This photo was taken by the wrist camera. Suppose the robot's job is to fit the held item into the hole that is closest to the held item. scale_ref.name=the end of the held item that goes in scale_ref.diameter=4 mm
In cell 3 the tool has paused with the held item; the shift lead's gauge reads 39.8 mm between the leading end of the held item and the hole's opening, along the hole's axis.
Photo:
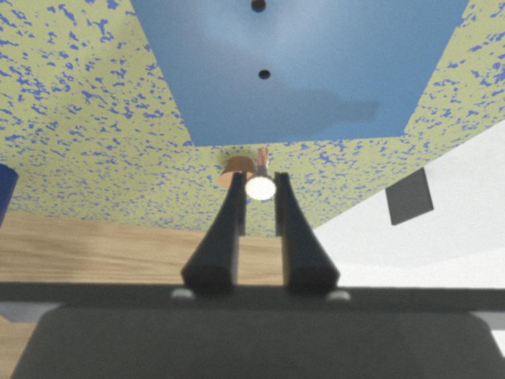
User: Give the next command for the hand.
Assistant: Swing the held item's rear end 2 deg right and 20 deg to the far side, pivoting on its tip. Move the held item 0.5 mm right and 1.2 mm to the near side. Then push it straight in.
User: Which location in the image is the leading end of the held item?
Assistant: [263, 150]
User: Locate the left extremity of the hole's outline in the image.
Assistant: [258, 74]
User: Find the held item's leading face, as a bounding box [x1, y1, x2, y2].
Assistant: [258, 146, 268, 155]
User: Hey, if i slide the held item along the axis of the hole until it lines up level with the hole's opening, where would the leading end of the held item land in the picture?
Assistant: [263, 76]
